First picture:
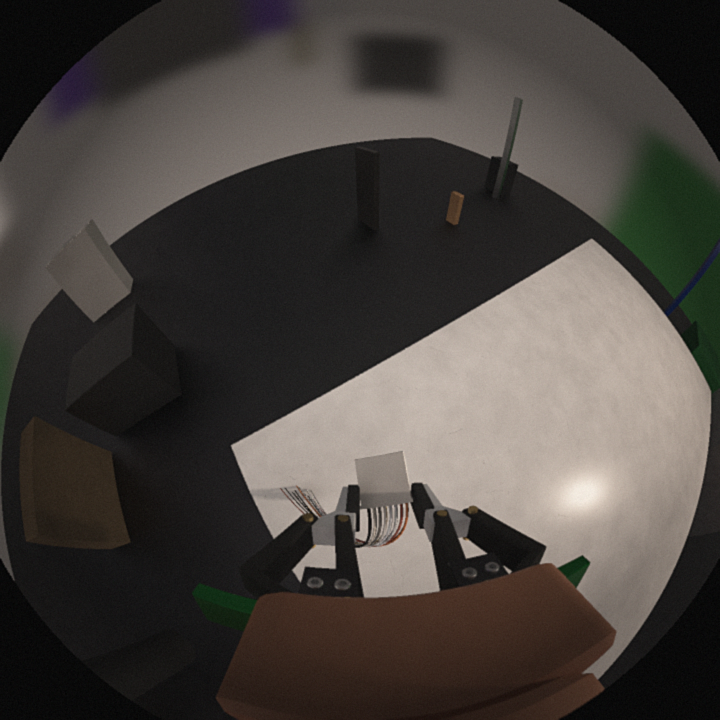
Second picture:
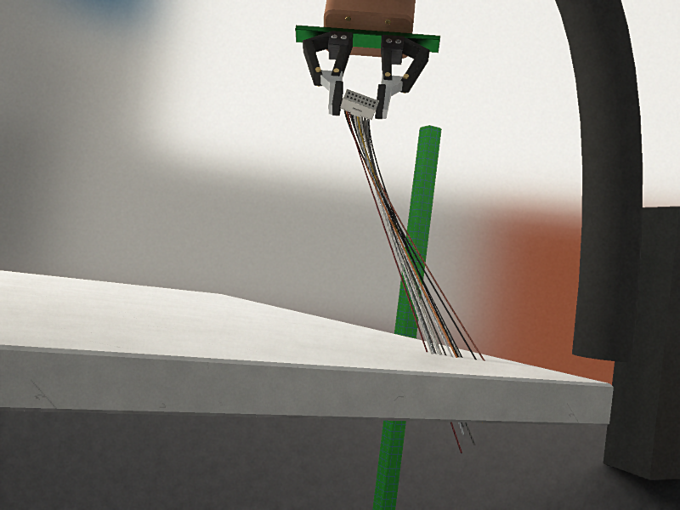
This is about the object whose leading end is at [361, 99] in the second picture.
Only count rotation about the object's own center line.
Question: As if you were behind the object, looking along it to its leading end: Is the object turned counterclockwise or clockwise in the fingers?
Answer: counterclockwise
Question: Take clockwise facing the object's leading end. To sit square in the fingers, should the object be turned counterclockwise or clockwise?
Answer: counterclockwise
